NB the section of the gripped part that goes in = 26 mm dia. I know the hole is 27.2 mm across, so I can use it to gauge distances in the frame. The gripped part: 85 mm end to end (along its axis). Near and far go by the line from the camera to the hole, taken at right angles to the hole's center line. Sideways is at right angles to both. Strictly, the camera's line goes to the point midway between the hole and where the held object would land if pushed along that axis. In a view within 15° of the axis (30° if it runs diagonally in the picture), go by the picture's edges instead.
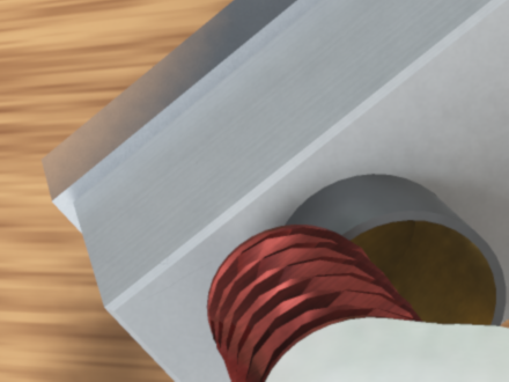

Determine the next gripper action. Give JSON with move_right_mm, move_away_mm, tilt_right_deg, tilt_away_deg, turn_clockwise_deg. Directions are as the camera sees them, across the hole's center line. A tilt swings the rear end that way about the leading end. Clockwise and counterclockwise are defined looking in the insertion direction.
{"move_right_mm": 12.8, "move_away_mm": 10.7, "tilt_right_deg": 0, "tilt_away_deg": 0, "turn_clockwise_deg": 0}
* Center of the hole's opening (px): (403, 305)
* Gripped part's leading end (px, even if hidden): (290, 301)
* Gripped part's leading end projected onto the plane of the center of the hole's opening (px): (290, 300)
